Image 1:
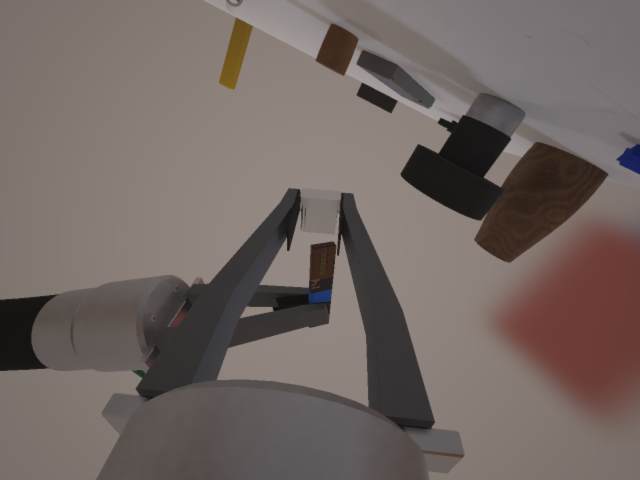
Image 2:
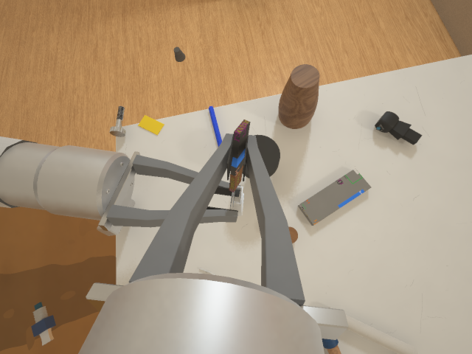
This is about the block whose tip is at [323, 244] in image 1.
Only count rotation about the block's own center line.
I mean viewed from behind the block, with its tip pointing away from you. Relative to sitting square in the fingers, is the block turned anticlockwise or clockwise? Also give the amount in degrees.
23 deg clockwise

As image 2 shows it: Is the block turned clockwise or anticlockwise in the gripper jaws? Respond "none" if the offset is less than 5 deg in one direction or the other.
Clockwise

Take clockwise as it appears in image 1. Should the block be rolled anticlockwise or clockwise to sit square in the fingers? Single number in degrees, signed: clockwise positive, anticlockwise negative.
23
